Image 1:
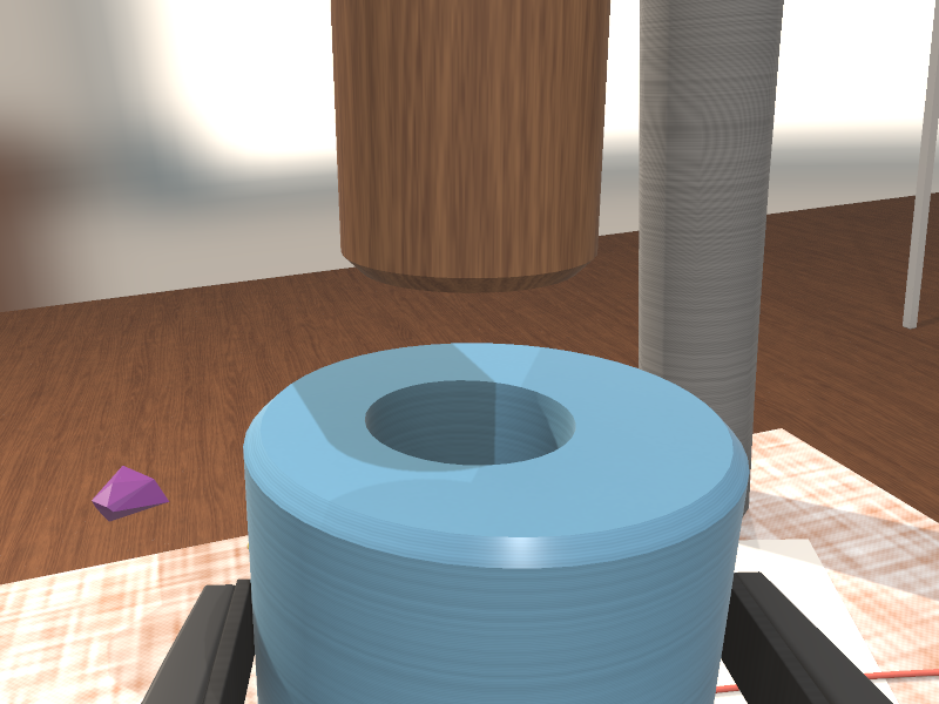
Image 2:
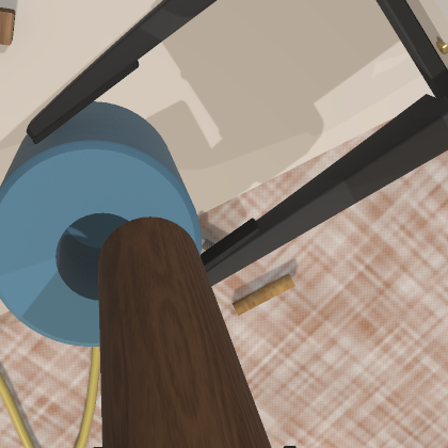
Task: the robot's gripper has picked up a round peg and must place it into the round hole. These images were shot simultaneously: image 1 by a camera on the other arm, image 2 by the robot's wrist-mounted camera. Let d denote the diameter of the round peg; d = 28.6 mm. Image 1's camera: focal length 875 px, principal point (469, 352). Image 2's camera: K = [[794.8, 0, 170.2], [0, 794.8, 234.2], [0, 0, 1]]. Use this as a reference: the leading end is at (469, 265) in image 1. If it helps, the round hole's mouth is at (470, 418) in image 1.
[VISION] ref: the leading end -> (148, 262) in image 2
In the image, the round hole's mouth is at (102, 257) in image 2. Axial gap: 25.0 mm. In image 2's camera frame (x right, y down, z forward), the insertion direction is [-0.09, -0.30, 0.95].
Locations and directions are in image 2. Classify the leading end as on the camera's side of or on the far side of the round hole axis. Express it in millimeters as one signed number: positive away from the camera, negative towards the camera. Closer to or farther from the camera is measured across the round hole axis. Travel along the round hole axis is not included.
-5.5
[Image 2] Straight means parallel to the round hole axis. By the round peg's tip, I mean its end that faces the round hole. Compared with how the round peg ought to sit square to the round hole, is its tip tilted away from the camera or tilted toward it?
Toward it
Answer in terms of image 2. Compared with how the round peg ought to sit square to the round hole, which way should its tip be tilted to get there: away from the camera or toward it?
Away from the camera
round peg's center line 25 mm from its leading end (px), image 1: (470, 29)
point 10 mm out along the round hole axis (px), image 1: (472, 349)
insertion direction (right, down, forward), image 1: [-0.03, 0.94, 0.33]
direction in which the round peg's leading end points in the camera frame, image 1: [-0.01, 0.95, 0.32]
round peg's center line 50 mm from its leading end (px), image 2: (164, 342)
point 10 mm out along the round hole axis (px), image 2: (102, 268)
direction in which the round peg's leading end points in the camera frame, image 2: [-0.09, -0.32, 0.94]
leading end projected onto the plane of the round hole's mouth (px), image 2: (143, 236)
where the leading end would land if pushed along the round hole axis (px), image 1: (462, 465)
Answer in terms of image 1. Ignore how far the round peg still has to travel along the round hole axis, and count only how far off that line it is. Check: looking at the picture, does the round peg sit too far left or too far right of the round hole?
Too far left
